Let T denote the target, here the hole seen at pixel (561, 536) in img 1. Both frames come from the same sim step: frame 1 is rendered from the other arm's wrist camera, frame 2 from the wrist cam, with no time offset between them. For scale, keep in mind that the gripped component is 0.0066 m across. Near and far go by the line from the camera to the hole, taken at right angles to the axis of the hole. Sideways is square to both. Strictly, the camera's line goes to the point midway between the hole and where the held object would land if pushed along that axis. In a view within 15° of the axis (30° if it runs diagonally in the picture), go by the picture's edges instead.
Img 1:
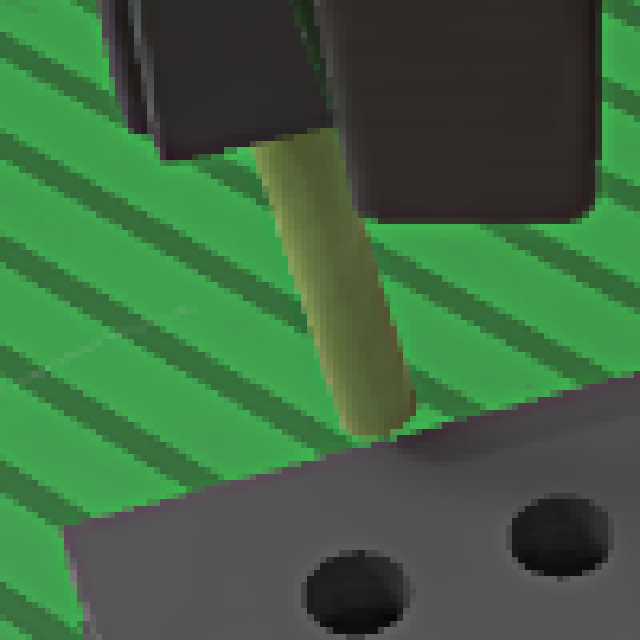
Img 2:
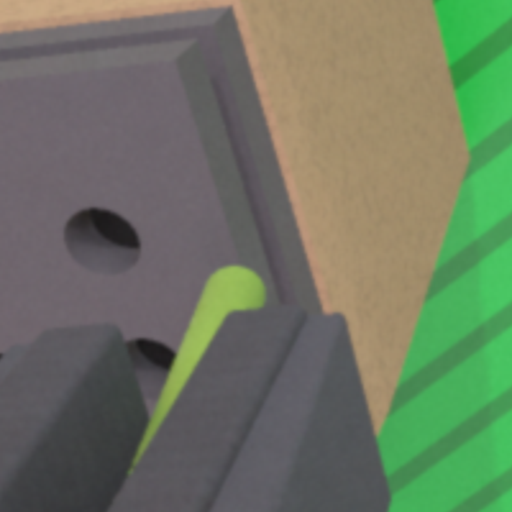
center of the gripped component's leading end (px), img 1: [381, 418]
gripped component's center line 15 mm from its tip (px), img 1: [334, 269]
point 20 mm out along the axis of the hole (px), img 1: [554, 366]
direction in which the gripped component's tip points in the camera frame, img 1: [0.19, 0.72, 0.67]
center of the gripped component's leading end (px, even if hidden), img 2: [235, 291]
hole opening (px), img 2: [148, 369]
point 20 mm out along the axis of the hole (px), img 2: [78, 465]
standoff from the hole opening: 2.9 mm
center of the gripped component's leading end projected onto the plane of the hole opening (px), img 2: [243, 280]
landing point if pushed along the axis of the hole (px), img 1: [383, 441]
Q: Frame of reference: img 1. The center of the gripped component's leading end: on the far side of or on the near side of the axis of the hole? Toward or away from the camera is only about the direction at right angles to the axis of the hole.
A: far side
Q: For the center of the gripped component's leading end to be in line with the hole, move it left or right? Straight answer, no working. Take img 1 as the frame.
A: right
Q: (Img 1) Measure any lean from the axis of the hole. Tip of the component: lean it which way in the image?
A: Left
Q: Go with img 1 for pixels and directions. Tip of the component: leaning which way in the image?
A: Right
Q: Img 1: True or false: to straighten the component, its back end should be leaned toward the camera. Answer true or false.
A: true
